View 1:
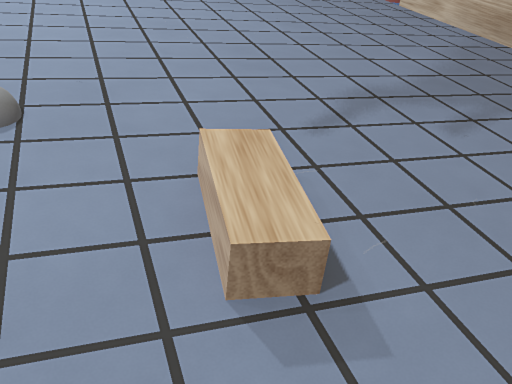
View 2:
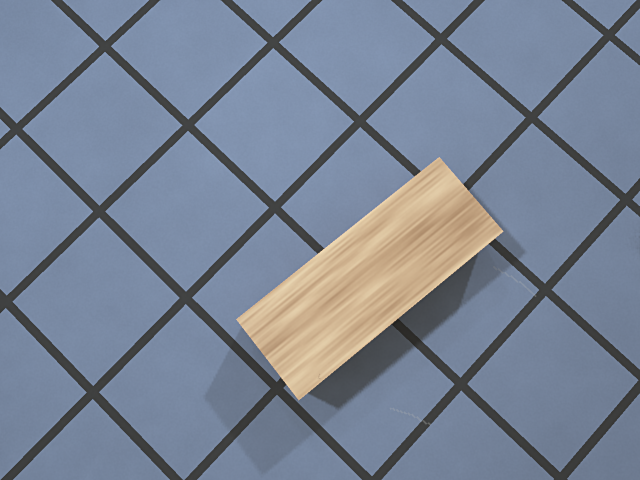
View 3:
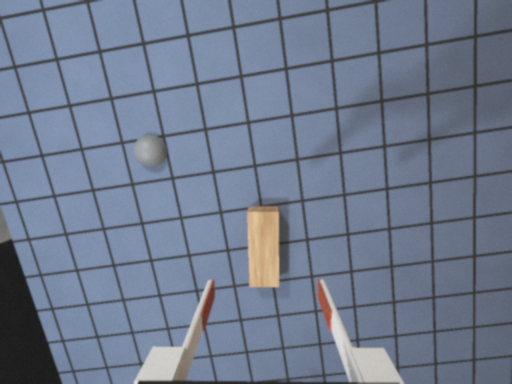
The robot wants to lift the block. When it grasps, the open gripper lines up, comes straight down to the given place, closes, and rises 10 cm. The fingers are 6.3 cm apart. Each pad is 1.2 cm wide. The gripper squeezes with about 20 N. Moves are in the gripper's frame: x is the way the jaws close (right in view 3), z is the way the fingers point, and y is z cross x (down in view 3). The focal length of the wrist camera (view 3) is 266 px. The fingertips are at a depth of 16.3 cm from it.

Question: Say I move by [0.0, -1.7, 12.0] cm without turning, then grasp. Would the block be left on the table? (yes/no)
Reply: no
